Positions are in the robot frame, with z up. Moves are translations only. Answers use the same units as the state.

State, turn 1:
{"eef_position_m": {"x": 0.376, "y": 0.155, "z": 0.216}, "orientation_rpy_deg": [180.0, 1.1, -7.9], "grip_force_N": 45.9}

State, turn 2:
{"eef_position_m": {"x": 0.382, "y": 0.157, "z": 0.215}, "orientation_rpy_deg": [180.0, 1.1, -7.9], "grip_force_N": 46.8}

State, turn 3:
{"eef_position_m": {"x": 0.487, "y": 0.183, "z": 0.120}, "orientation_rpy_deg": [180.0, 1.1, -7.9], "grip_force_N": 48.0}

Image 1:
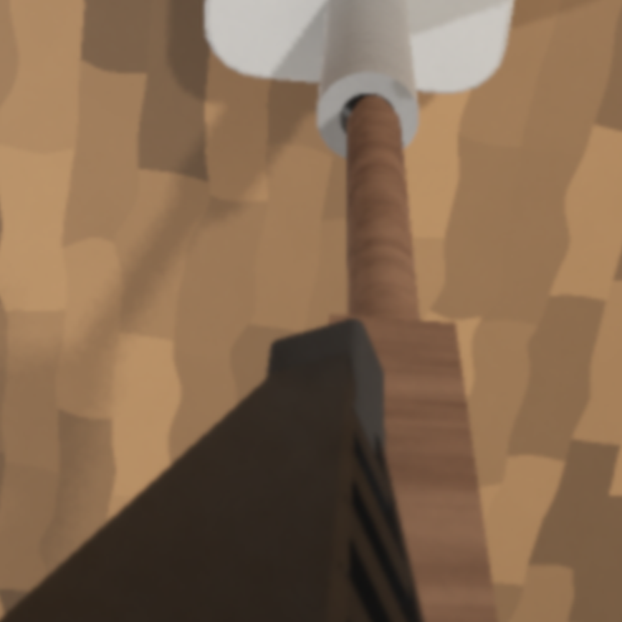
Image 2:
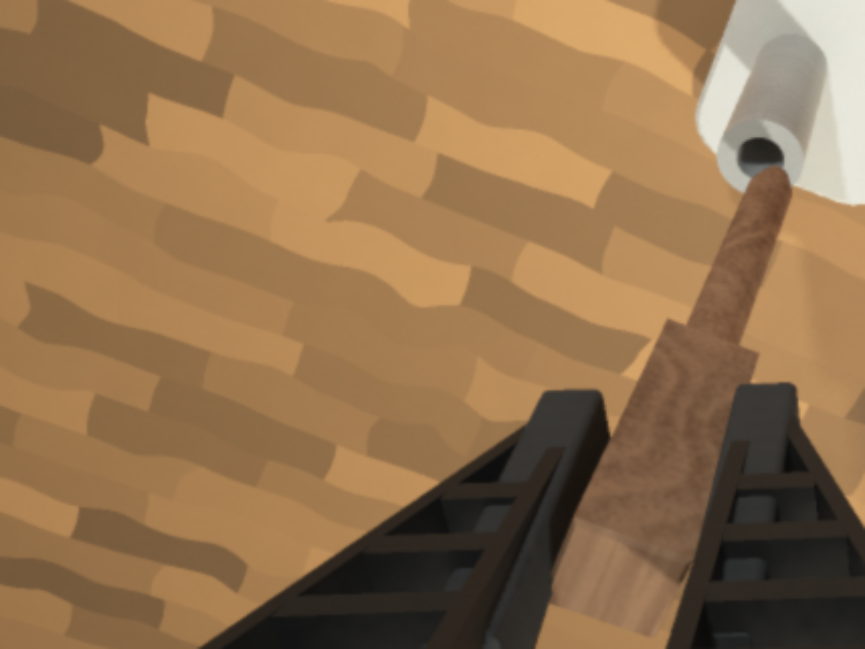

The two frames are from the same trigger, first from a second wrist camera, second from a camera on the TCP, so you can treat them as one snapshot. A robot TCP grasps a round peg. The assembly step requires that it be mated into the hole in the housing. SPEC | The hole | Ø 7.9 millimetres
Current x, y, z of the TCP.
{"x": 0.487, "y": 0.183, "z": 0.120}

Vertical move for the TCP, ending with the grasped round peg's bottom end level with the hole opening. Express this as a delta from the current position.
{"x": 0.000, "y": 0.000, "z": -0.004}
